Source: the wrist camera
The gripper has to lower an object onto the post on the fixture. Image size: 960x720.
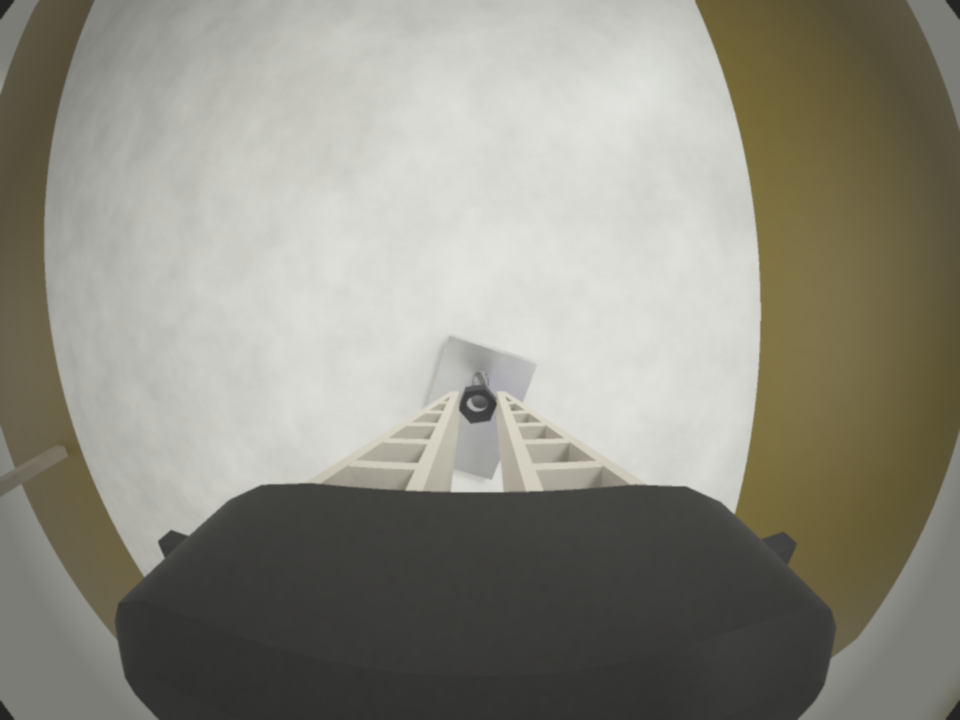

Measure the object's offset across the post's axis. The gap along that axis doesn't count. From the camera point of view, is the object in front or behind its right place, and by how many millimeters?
In front, 1 mm
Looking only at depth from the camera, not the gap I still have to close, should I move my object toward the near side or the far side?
Toward the far side.
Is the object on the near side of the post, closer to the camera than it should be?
Yes
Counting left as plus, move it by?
-1 mm
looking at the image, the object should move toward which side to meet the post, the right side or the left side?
the right side
